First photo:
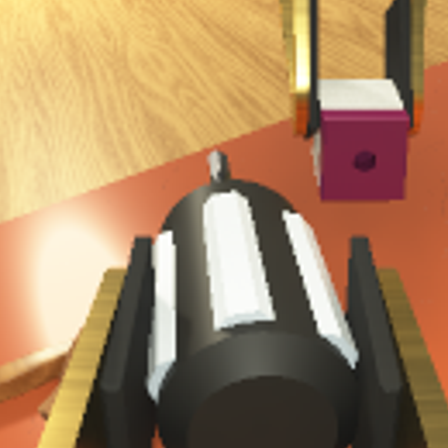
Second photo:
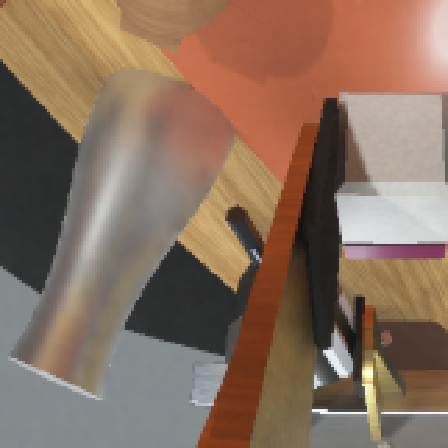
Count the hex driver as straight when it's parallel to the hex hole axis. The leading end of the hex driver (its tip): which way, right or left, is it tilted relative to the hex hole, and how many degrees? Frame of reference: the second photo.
Left, 4°
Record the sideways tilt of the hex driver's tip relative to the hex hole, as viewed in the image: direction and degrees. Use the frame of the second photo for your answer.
Left, 4°
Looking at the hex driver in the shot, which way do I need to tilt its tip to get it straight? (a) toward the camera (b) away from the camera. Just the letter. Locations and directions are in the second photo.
a
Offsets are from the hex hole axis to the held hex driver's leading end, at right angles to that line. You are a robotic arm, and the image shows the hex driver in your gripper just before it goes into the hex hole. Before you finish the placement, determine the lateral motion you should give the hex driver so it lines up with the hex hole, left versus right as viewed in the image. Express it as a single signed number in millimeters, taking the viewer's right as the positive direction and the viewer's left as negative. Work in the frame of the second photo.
+25 mm
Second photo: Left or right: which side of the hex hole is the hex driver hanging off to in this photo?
left
